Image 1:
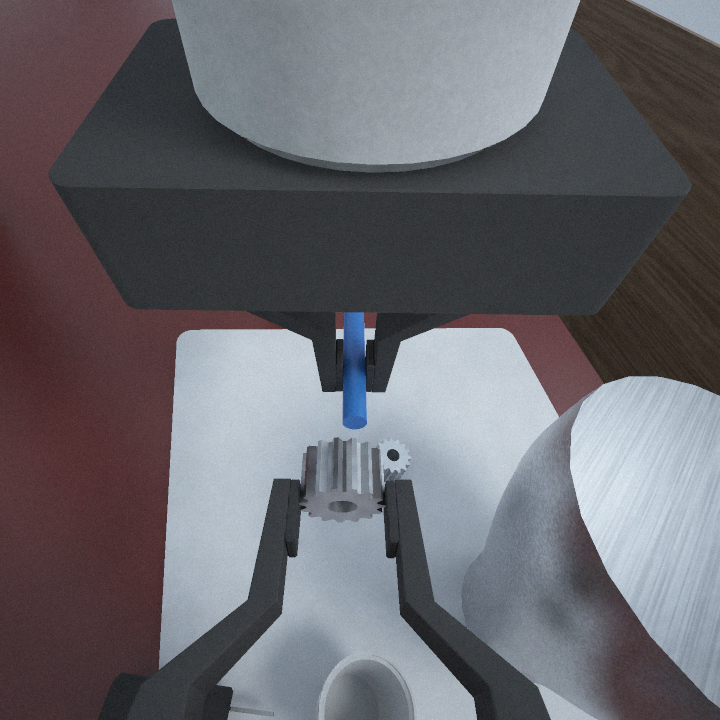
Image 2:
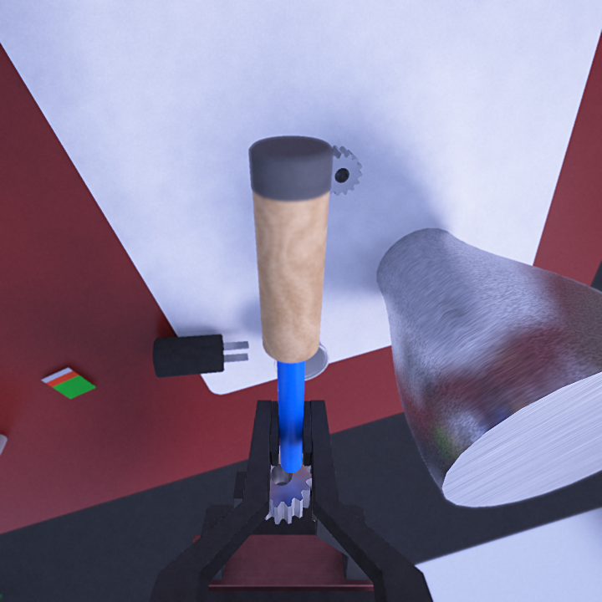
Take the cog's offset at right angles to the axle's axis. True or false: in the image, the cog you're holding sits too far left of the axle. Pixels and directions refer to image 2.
True
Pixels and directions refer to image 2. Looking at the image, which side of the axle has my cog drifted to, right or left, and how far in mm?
Left, 3.4 mm
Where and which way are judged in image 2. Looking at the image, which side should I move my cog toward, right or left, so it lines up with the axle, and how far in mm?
Right, 3.4 mm
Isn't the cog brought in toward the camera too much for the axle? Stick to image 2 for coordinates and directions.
No
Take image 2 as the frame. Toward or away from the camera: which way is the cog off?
Away from the camera
